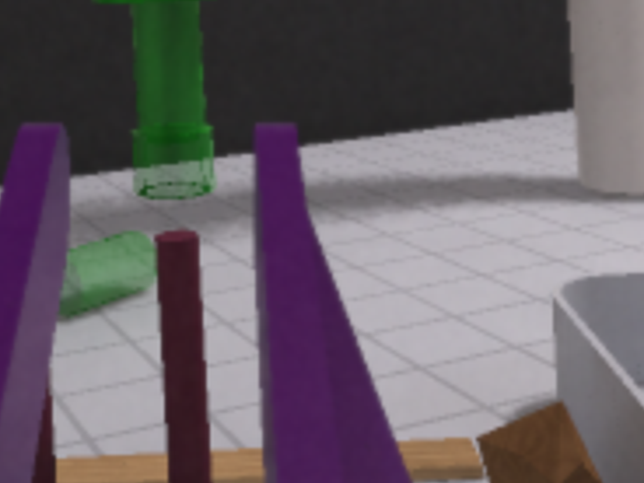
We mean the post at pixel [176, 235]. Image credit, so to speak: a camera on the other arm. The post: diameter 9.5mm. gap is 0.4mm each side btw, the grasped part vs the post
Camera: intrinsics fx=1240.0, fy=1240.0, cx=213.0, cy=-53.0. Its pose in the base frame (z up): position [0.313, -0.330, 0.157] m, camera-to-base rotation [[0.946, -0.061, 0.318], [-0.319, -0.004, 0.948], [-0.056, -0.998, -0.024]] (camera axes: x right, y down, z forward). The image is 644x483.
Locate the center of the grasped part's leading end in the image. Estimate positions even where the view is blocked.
(175, 190)
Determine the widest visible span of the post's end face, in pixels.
44
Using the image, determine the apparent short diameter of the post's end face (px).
11
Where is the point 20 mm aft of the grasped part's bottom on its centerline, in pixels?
(169, 76)
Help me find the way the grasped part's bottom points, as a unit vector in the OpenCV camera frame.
[0.05, 1.00, 0.03]
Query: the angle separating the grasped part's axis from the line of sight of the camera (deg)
77
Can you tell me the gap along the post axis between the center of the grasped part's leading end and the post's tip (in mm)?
20.6
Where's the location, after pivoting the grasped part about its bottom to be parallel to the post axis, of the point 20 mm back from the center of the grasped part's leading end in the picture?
(168, 76)
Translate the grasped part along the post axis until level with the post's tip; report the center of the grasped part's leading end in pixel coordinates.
(181, 307)
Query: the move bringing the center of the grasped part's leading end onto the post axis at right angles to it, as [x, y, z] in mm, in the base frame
[13.6, 47.9, 0.0]
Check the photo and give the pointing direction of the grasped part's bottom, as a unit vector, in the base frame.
[0.00, 0.00, -1.00]
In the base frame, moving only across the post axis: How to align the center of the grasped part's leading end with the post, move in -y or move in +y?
+y
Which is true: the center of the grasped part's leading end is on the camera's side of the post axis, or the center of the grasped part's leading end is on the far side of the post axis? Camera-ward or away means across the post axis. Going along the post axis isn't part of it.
camera's side
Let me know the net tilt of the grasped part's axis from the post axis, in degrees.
0
